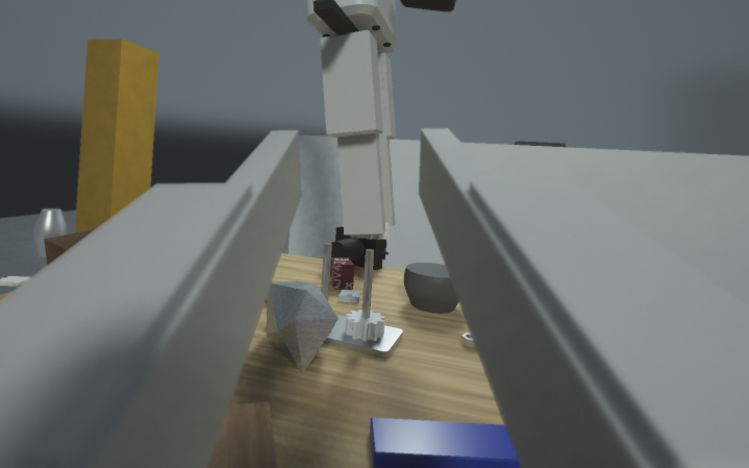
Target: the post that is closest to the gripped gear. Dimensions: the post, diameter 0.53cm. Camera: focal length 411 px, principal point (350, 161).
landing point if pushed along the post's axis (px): (367, 249)
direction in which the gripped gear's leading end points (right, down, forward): [-0.07, 0.99, -0.09]
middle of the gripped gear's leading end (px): (368, 237)
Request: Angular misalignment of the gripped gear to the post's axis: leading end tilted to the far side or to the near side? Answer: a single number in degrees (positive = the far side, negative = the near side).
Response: -5
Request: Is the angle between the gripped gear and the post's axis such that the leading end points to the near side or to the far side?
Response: near side
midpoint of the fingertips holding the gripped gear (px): (371, 229)
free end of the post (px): (369, 250)
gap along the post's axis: 8 mm
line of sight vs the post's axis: 78 deg
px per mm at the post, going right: 1.6
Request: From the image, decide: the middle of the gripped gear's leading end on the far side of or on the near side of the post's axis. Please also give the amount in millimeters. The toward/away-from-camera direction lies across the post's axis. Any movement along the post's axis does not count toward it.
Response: Can't tell exactly from this view: probably between 7 mm to the near side and 7 mm to the far side. A closer look or another angle would help.
